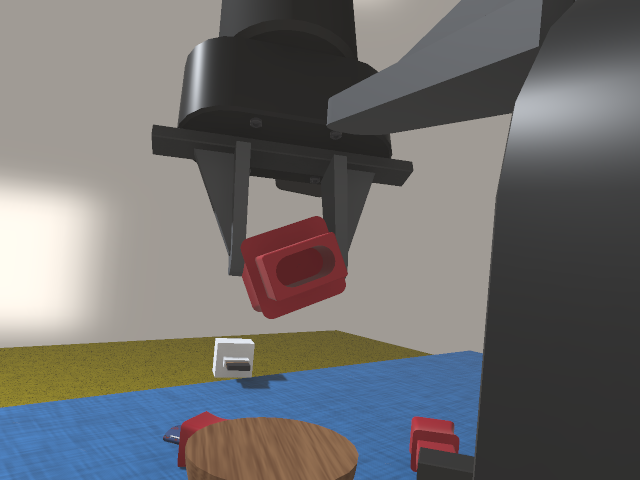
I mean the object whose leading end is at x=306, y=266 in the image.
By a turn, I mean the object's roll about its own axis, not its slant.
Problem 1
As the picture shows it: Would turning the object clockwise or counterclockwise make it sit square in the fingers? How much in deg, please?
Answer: 24° clockwise

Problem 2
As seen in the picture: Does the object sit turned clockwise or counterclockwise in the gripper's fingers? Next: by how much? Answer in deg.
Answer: 24° counterclockwise

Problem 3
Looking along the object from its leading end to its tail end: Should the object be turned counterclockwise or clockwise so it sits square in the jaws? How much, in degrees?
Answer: 24° clockwise
